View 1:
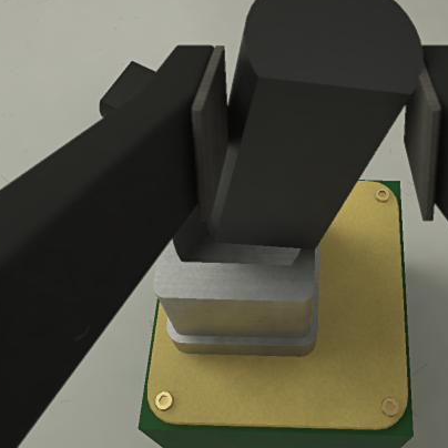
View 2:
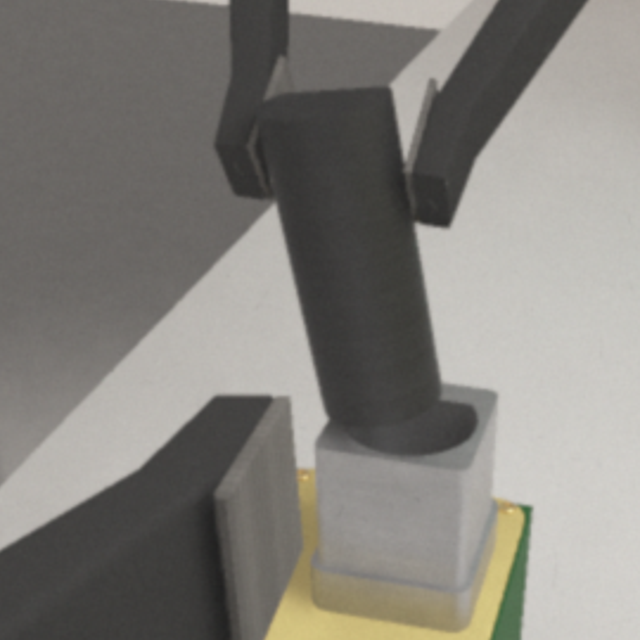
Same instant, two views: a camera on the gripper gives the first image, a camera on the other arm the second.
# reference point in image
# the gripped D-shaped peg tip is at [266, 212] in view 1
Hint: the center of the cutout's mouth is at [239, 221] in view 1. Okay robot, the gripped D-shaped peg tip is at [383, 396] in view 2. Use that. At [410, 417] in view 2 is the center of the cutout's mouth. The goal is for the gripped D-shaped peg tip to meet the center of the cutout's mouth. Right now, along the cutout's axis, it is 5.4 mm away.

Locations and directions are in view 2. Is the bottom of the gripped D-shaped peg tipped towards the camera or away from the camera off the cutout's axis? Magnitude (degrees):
Towards, 3 degrees
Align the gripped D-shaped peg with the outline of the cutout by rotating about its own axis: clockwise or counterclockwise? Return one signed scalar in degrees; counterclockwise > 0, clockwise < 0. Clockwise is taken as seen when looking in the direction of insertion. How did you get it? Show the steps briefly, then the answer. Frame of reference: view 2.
Across its bottom, its midline runs from [326, 397] to [441, 395]
Matched to the cutout, that would run from [326, 396] to [440, 395]
So it's rolled about 1° counterclockwise
Final answer: -1
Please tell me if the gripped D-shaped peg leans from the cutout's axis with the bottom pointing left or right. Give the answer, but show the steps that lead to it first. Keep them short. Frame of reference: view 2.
Bottom at [383, 396]
50 mm back along its center line: [344, 204]
If it were straight, that would be at [383, 206]
The difference has a component of 39.2 px left
At about 4.51 px/mm, that's 39.2 / 4.51 = 8.7 mm
Its tail end leans asin(8.7 / 50) = 10° that way, so its bottom points right
Final answer: Right
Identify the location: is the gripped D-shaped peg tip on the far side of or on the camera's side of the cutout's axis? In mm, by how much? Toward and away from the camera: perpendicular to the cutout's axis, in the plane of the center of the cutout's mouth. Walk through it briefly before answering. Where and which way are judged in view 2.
View 2: bottom at [383, 396], cutout at [410, 417]
View 1: bottom at [266, 212], cutout at [239, 221]
Let g be the gap along the axis, d the offset away from view 2's camera, and s the offset to the right in view 2
s ≈ -6.8 mm
In view 2 it looks 5.2 mm out along the axis: 0.84 g + 0.54 d + 0.01 s = 5.2
In view 1 it looks 1.0 mm out along the axis: 0.37 g - 0.93 d - 0.03 s = 1.0
Solving: g = 5.4 mm, d = 1.3 mm
Final answer: Far side, 1.3 mm
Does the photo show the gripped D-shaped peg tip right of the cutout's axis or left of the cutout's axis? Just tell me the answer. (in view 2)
Left
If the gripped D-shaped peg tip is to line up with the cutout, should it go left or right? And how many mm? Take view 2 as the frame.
Right, 6.8 mm
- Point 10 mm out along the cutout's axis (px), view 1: [237, 206]
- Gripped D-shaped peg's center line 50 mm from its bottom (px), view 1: [306, 112]
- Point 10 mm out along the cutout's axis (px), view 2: [411, 383]
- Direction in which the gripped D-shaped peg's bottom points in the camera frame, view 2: [0.10, 0.86, 0.49]
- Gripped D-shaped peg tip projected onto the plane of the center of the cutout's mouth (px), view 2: [383, 414]
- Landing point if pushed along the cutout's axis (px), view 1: [267, 220]
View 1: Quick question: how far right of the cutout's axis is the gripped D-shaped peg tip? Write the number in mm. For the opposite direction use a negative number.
6.9
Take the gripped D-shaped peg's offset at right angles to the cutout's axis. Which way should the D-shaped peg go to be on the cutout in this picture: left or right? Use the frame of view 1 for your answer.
left
